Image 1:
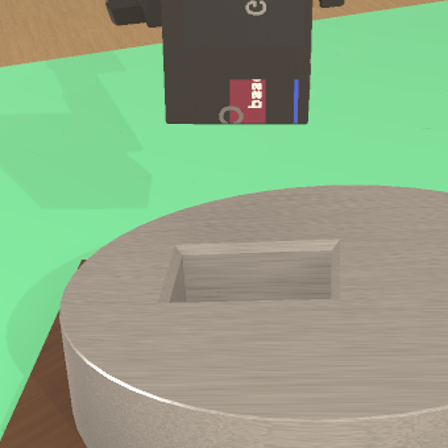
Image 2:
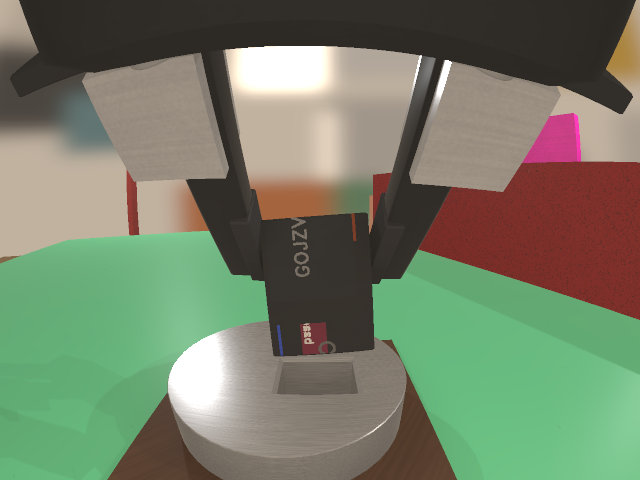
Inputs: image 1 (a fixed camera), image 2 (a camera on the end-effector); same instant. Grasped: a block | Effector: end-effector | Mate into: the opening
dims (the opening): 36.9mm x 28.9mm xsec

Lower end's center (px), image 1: [239, 103]
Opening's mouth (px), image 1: [251, 270]
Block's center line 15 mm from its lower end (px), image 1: [239, 44]
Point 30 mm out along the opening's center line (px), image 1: [244, 149]
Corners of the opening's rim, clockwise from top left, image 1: [181, 247], [331, 242], [330, 294], [167, 298]
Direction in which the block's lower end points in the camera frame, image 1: [0.08, 0.84, 0.54]
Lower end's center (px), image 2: [323, 340]
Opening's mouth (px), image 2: [317, 374]
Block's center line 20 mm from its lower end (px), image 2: [319, 287]
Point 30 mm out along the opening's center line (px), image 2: [316, 319]
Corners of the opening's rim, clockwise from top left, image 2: [283, 358], [352, 358], [358, 390], [276, 391]
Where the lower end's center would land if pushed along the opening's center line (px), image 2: [323, 407]
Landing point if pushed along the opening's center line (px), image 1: [247, 228]

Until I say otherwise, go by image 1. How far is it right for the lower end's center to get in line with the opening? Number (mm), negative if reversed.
0.3

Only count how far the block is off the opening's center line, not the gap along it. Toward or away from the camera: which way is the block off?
Away from the camera

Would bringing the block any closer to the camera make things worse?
No

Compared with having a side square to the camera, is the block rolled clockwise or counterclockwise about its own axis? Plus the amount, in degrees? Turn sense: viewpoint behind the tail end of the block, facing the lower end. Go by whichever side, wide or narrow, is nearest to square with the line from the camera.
4° clockwise

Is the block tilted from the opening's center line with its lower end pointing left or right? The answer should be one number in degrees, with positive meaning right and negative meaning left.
-3

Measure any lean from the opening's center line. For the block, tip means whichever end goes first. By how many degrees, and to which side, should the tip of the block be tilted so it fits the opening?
3° to the right

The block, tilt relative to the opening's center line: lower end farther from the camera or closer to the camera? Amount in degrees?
6° farther

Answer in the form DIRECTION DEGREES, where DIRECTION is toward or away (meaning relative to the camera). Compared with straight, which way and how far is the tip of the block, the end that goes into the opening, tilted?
away 6

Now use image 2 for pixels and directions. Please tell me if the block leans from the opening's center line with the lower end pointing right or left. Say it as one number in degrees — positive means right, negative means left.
4

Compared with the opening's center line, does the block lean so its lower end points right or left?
Right

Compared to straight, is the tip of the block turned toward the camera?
Yes
